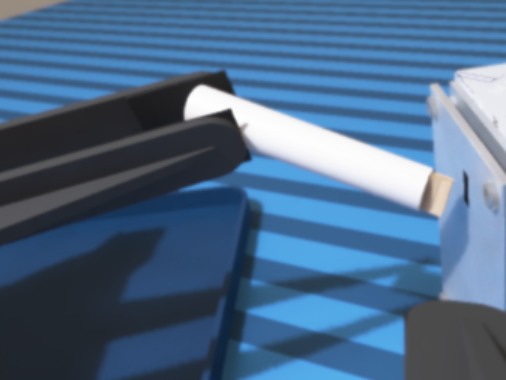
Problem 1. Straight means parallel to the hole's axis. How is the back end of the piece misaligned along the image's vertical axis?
Tilted up
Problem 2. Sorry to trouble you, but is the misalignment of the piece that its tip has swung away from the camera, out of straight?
No
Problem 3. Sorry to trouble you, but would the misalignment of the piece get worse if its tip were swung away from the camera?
No
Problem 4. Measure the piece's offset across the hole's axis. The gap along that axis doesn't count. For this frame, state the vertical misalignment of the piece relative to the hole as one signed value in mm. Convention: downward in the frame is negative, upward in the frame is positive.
-1.7 mm
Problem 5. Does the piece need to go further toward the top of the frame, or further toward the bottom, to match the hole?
Further toward the top
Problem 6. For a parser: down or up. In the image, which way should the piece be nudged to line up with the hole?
up
